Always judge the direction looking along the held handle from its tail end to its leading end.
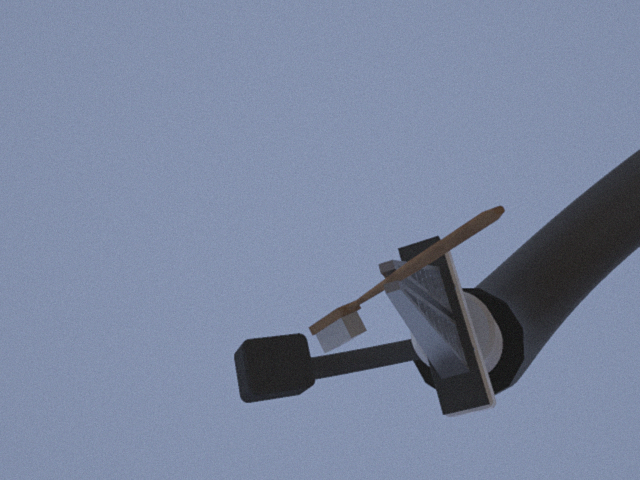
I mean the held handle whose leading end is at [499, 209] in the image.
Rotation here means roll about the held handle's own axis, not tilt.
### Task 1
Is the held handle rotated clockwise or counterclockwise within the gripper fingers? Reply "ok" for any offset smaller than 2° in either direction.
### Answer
clockwise
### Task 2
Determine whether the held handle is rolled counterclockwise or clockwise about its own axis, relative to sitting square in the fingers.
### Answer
clockwise
